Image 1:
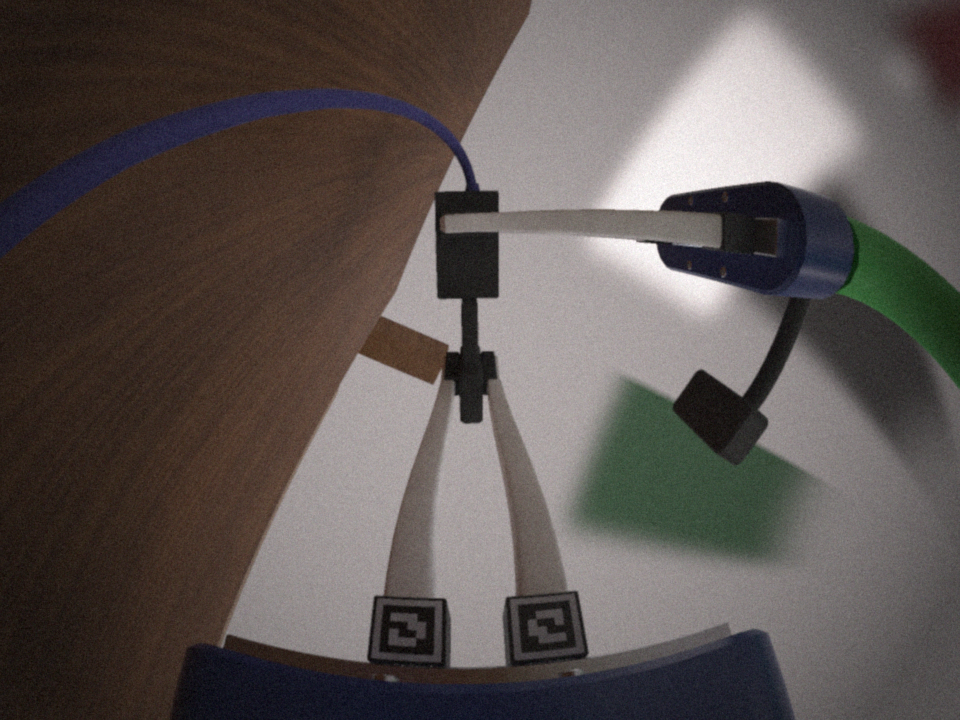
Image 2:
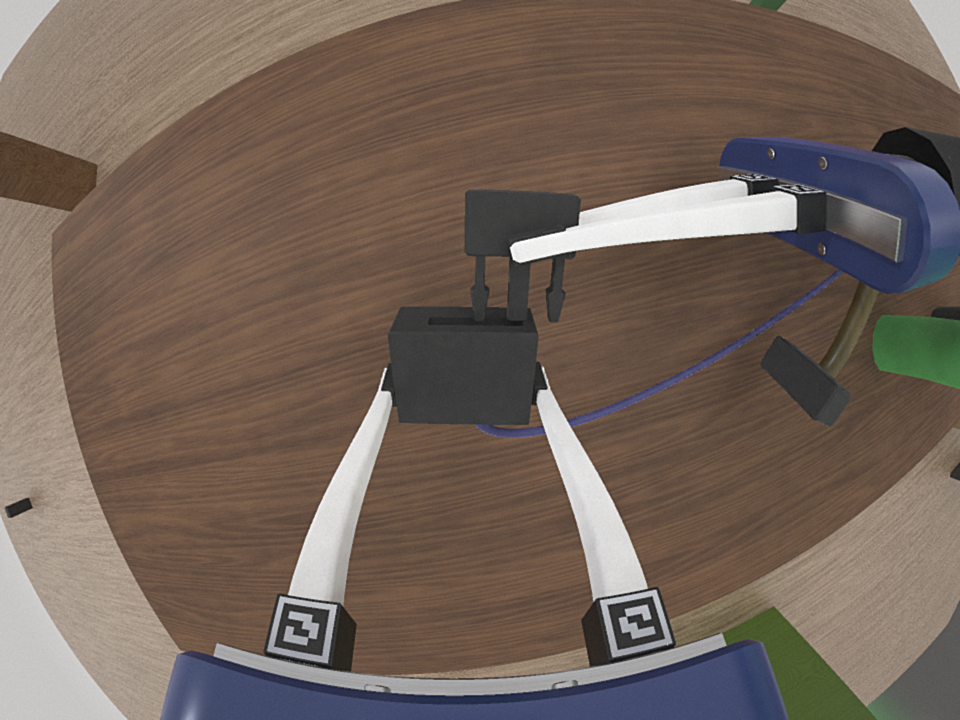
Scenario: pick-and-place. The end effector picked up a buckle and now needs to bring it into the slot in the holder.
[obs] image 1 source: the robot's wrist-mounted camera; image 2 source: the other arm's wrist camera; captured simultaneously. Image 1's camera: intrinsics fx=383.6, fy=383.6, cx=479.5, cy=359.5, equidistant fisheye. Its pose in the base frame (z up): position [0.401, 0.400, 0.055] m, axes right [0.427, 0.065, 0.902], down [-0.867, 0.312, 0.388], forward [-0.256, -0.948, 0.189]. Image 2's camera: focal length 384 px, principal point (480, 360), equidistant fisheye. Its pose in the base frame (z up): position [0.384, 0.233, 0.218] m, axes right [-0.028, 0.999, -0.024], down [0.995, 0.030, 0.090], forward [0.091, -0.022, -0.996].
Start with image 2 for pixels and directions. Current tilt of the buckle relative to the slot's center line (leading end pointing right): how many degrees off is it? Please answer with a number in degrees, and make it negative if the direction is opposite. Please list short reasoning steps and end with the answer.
Leading end at (516, 318)
30 mm back along its center line: (520, 241)
If it were straight, that would be at (520, 241)
The difference has a component of 0.0 px right
At about 2.83 px/mm, that's 0.0 / 2.83 = 0.0 mm
Its back end leans asin(0.0 / 30) = 0° that way
Final answer: 0

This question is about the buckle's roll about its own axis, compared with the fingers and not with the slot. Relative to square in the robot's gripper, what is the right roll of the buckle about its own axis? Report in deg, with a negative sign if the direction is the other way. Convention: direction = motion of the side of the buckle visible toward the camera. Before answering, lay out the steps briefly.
Across its leading end, its midline runs from (474, 317) to (557, 318)
Square in the fingers, that would run from (474, 317) to (557, 318)
So it's rolled about 0°
Final answer: 0

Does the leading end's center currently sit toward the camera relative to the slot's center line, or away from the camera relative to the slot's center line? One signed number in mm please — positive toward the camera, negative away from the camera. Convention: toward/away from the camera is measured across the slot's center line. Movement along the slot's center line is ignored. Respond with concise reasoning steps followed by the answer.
Image 2: leading end at (516, 318), slot at (475, 321)
Image 1: leading end at (469, 298), slot at (473, 291)
Let g be the gap along the axis, d the offset away from image 2's camera, and s the offset to the right in image 2
s ≈ 15.5 mm
In image 2 it looks 1.5 mm out along the axis: 0.9 g + 0.43 d - 0.03 s = 1.5
In image 1 it looks -1.9 mm across the axis (right is positive): -1.0 d + 0.07 s = -1.9
Solving: g = 0.8 mm, d = 3.0 mm
Final answer: -3.0

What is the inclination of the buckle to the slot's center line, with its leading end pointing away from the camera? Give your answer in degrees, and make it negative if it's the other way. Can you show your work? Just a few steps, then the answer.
Leading end at (516, 318)
30 mm back along its center line: (520, 241)
If it were straight, that would be at (520, 241)
The difference has a component of 0.0 px toward the camera
At about 0.66 px/mm, that's 0.0 / 0.66 = 0.0 mm
Its back end leans asin(0.0 / 30) = 0° that way
Final answer: 0
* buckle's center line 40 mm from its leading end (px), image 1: (470, 388)
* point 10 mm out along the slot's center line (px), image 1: (474, 312)
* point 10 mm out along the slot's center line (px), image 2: (475, 296)
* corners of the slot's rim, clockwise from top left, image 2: (429, 317), (521, 318), (523, 326), (427, 324)
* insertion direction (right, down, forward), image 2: [-0.01, 0.86, 0.52]
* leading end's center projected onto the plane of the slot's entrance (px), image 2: (516, 319)
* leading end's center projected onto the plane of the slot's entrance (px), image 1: (469, 296)

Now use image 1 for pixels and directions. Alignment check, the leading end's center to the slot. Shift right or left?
right

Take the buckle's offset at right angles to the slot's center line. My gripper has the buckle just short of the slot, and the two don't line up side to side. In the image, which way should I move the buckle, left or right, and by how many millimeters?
Right, 1.9 mm
